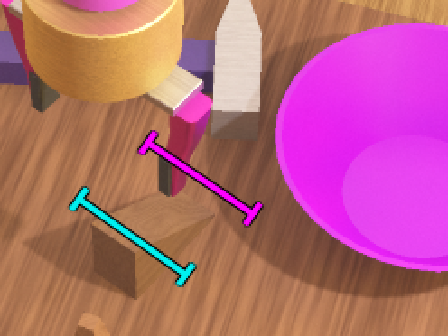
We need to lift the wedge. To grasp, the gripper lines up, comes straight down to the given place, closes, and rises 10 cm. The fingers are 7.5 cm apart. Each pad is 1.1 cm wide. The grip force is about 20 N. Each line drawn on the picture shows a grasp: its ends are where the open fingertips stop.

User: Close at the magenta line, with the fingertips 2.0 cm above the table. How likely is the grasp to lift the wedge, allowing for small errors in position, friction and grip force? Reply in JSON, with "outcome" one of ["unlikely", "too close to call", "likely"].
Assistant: {"outcome": "unlikely"}
